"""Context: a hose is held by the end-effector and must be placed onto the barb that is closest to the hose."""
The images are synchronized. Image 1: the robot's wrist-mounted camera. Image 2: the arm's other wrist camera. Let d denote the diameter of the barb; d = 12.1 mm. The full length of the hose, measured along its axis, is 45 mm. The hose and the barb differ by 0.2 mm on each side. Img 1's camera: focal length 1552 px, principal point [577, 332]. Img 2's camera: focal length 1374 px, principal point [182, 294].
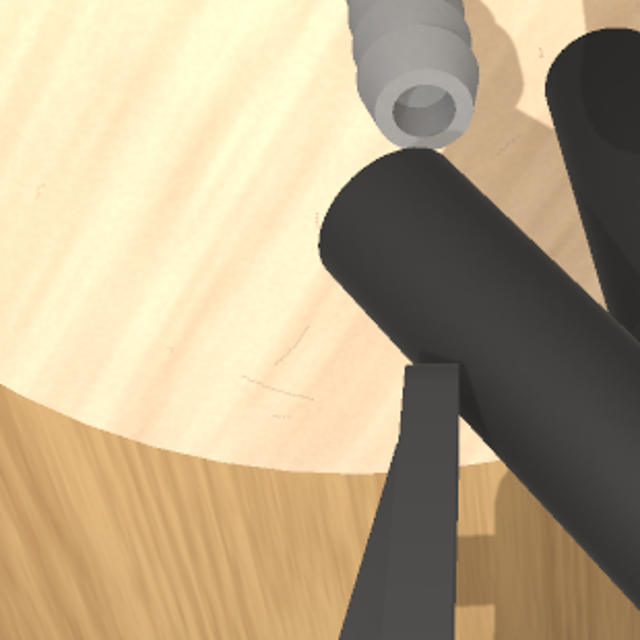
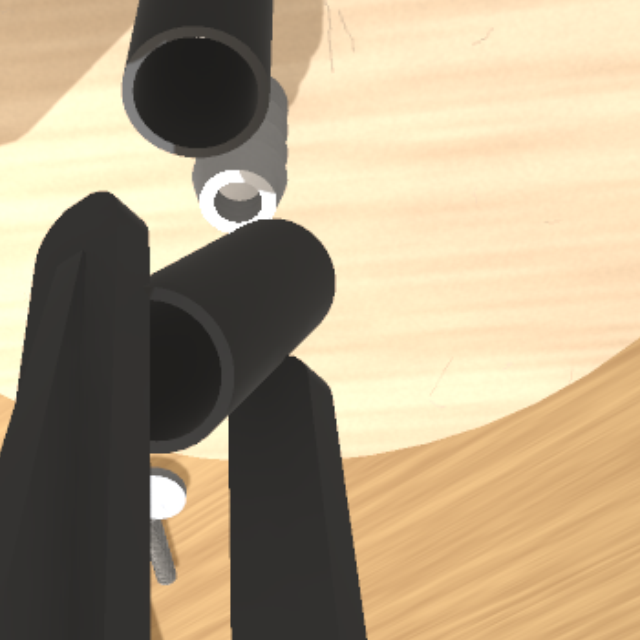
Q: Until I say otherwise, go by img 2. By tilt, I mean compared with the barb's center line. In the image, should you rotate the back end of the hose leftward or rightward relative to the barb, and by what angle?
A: Rightward, 13.8°

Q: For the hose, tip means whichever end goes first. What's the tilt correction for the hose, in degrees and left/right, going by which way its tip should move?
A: 13.8° left

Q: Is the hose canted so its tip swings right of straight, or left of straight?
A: Right

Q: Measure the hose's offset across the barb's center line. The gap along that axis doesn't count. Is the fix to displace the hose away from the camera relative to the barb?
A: No

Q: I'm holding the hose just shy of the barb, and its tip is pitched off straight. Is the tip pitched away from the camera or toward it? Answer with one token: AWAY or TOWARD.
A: AWAY

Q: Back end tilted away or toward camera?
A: toward

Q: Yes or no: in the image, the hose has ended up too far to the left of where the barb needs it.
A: No
